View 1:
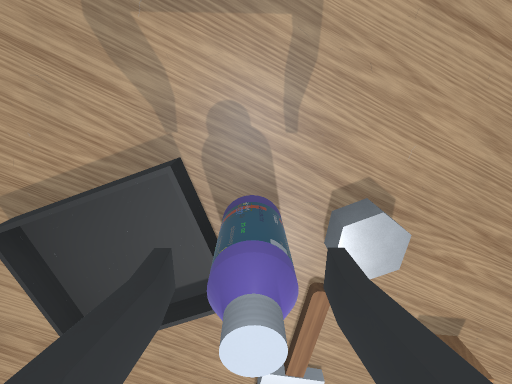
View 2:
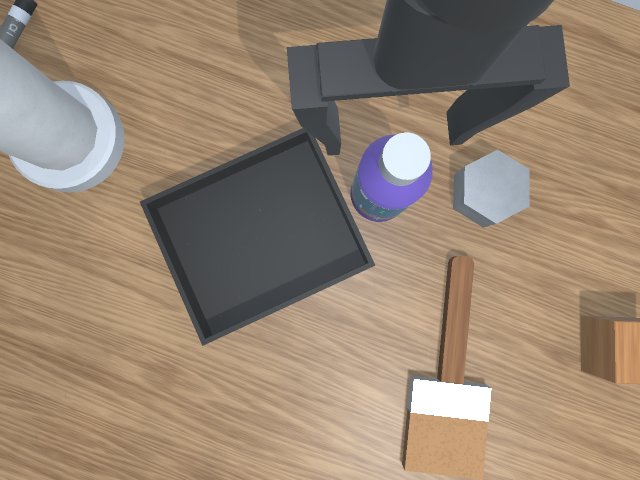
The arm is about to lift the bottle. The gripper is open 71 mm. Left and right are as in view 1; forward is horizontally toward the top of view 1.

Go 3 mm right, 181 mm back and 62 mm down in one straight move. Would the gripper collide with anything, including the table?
No.
